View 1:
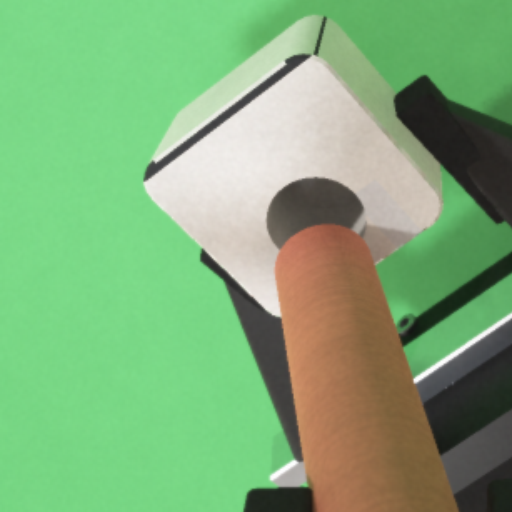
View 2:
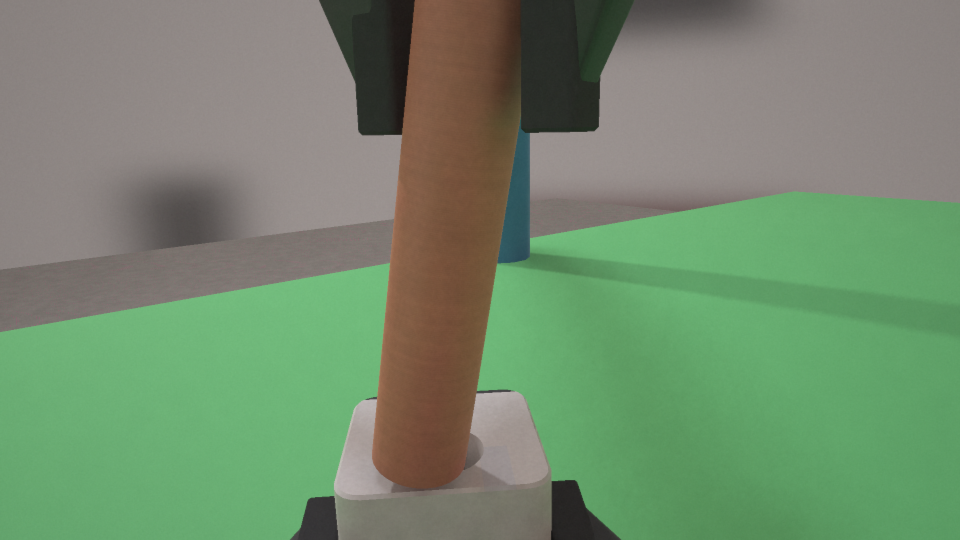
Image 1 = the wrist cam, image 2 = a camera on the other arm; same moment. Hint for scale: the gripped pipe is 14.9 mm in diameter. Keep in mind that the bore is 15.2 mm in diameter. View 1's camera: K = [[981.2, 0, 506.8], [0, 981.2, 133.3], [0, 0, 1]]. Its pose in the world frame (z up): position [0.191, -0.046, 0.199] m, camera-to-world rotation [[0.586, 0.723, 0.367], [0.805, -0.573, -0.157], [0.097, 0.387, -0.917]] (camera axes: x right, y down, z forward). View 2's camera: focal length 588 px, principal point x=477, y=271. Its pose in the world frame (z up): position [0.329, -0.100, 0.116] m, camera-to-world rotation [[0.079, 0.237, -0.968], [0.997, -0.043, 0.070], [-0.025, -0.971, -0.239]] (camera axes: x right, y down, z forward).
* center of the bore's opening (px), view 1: x=316, y=221
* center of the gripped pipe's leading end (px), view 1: x=323, y=267
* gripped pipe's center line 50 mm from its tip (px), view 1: x=379, y=494
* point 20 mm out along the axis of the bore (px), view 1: x=304, y=291
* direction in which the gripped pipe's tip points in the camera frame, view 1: [-0.29, -0.37, 0.88]
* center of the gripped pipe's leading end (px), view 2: x=419, y=456
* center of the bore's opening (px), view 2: x=439, y=449
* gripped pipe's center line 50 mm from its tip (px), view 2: x=459, y=139
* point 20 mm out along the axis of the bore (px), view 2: x=434, y=339
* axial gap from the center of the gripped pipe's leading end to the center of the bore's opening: 0.0026 m
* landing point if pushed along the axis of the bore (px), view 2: x=419, y=470
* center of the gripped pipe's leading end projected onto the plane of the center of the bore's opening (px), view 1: x=325, y=258

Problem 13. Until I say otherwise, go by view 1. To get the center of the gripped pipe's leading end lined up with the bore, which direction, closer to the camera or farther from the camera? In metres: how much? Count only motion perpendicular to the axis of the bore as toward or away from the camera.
closer, 0.0063 m

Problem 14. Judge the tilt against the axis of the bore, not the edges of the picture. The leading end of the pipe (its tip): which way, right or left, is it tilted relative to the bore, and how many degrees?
Left, 11°

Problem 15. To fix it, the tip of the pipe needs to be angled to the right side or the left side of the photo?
It needs to be angled to the right side.

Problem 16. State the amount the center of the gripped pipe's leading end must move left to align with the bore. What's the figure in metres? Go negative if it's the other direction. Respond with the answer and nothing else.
0.0021
